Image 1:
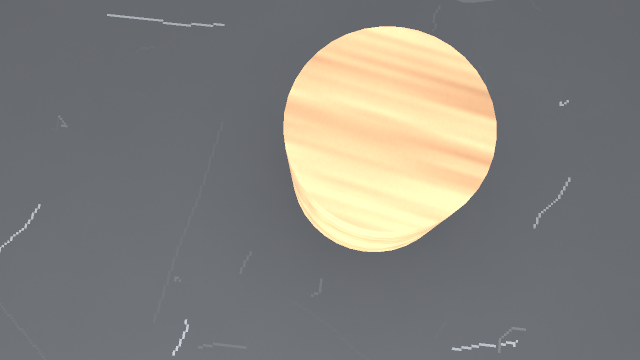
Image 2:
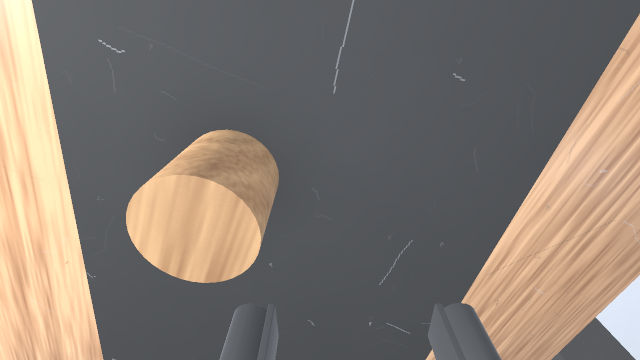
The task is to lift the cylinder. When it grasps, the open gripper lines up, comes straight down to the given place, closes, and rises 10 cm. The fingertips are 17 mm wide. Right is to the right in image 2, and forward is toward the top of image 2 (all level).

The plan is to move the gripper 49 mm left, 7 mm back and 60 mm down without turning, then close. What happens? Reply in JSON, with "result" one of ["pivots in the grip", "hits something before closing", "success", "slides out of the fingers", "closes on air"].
{"result": "hits something before closing"}

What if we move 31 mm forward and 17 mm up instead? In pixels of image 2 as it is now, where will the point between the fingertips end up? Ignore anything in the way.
(365, 294)
